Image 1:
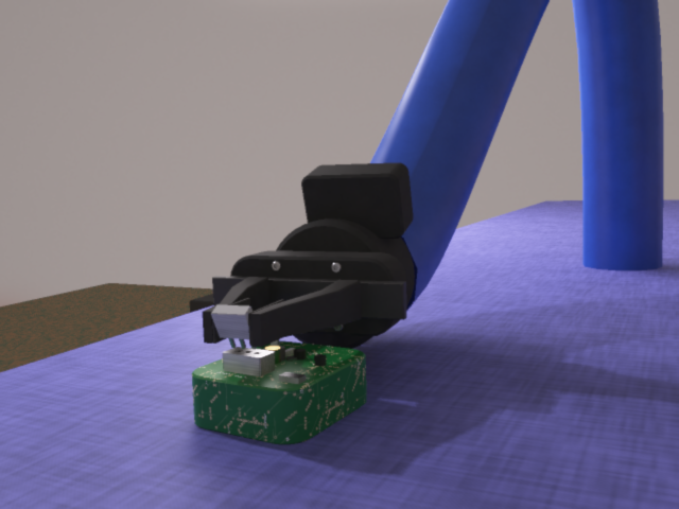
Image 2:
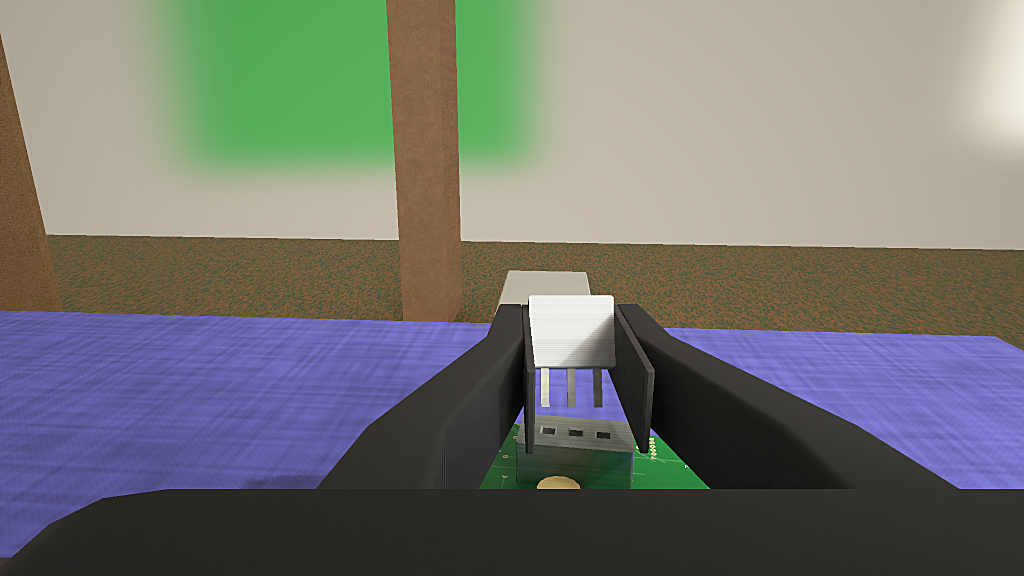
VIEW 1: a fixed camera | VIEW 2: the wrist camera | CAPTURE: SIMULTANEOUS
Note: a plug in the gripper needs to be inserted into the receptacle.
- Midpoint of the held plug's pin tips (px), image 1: [244, 347]
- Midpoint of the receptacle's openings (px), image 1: [248, 351]
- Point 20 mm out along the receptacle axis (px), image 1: [246, 307]
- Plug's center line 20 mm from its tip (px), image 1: [231, 311]
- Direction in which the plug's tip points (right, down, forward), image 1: [0.20, 0.82, 0.53]
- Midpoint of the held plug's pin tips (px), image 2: [571, 407]
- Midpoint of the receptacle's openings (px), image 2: [575, 432]
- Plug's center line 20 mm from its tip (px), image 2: [569, 304]
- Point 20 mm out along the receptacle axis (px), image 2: [579, 331]
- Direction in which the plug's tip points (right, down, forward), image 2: [0.00, 0.98, -0.19]
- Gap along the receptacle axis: 3 mm
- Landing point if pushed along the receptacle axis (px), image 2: [571, 421]
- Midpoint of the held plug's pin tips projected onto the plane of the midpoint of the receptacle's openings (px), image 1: [244, 354]
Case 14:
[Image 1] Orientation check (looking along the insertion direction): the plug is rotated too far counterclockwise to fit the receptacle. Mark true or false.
True
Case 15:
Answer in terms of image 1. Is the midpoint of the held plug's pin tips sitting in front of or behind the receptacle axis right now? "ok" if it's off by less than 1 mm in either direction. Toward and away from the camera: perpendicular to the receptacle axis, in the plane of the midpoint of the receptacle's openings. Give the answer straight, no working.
In front
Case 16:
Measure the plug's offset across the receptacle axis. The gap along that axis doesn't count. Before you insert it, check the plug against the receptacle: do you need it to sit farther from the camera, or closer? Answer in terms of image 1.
Farther
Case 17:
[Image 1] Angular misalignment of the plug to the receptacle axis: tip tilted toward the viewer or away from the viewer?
Away
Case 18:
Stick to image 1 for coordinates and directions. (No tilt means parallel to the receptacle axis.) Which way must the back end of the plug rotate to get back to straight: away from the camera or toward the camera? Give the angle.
Away from the camera, 24°
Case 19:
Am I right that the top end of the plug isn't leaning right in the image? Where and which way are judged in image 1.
Yes
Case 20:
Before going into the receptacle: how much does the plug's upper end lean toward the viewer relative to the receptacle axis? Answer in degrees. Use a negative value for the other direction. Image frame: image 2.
-27
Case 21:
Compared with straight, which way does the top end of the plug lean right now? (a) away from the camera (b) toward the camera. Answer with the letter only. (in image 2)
a
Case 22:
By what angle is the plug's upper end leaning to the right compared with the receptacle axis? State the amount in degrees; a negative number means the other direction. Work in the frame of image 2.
-3
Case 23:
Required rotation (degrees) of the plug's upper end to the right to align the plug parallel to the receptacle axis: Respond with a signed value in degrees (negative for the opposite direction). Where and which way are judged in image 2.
3
